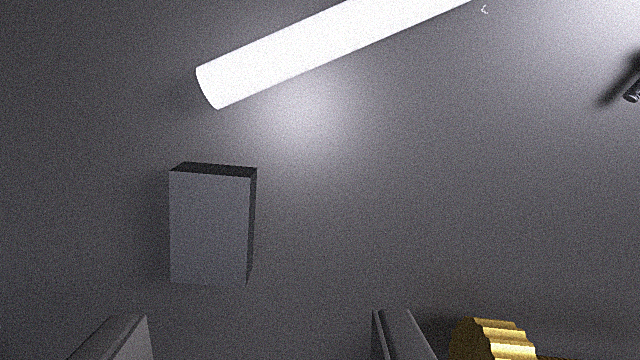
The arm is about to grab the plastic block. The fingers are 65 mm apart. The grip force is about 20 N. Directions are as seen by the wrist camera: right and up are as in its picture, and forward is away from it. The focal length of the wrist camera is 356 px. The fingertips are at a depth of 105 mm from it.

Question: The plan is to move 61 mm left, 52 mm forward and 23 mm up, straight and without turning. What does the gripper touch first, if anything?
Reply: The plastic block

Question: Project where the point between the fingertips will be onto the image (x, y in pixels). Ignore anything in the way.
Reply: [143, 234]

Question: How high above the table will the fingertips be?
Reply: 12 mm

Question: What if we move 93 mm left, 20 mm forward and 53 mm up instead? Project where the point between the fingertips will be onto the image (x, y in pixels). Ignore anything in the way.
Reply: [7, 164]

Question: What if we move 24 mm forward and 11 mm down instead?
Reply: [272, 339]

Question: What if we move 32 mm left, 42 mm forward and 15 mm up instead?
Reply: [201, 259]

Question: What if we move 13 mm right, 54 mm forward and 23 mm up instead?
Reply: [309, 235]
